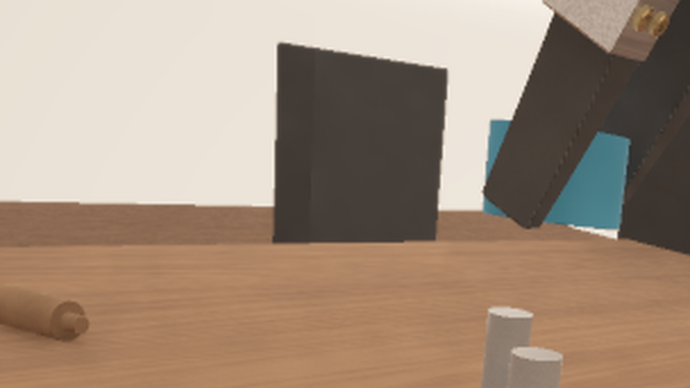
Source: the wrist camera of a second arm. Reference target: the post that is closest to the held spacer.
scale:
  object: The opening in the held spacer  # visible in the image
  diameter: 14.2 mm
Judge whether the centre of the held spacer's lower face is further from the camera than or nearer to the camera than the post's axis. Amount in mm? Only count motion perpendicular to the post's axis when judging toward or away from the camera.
Unclear from this view: probably between 4.0 mm nearer and 7.0 mm further. I'd look again from closer, or from another side.
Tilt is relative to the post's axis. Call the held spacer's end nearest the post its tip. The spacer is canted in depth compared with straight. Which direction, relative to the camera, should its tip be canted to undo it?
Away from the camera
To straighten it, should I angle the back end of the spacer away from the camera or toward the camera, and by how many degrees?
Toward the camera, 5 degrees
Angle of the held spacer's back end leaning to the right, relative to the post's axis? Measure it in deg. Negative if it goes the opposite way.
-1
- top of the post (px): (510, 312)
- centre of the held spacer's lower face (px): (551, 221)
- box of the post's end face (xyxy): [488, 307, 533, 318]
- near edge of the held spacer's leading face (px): (552, 223)
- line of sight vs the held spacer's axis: 88 degrees
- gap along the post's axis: 23.3 mm
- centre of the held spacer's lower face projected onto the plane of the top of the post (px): (540, 315)
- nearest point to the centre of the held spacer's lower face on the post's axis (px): (520, 217)
